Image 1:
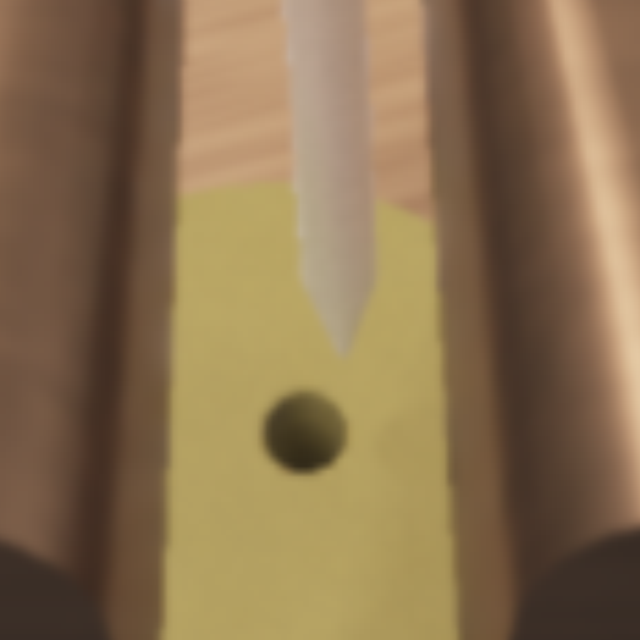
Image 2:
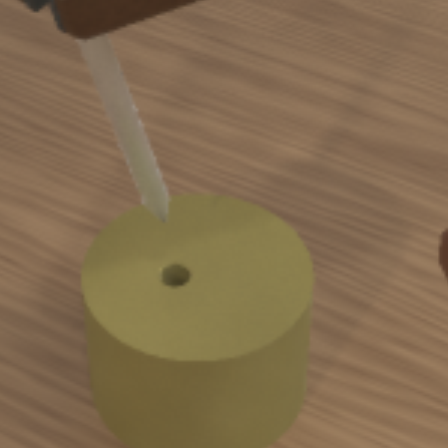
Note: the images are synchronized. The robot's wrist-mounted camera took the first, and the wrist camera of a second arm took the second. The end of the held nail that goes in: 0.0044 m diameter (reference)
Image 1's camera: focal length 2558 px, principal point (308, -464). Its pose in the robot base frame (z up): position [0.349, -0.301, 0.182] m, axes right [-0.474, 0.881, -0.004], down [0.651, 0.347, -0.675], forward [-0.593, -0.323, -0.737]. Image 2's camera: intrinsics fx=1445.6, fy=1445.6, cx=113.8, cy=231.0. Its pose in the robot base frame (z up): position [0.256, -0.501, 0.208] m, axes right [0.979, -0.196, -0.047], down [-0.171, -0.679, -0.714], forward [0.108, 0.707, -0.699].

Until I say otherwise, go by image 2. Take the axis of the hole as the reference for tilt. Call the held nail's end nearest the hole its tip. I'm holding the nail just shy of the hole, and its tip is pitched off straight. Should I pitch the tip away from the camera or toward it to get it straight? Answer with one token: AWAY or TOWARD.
TOWARD
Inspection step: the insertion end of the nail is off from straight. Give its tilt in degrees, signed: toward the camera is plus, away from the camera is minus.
-12°
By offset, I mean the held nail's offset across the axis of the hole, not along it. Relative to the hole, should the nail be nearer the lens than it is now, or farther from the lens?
Nearer
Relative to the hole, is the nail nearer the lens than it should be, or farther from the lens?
Farther
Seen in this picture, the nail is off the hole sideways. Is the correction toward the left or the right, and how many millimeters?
Toward the right, 1.5 mm
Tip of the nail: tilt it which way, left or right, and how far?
11° to the left
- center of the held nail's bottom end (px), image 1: (343, 352)
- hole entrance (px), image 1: (305, 431)
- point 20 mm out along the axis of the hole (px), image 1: (303, 281)
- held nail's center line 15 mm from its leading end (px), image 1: (334, 166)
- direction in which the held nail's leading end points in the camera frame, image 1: [0.04, 0.86, 0.51]
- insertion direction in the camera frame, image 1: [0.00, 0.68, 0.74]
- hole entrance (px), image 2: (174, 274)
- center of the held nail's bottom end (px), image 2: (164, 221)
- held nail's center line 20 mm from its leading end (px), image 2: (137, 152)
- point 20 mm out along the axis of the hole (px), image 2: (172, 188)
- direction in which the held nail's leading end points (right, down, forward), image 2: [0.24, 0.53, 0.81]
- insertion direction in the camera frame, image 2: [0.05, 0.71, 0.70]
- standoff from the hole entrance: 11.0 mm
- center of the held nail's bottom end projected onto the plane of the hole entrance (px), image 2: (166, 267)
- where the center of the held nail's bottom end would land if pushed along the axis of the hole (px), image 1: (342, 431)
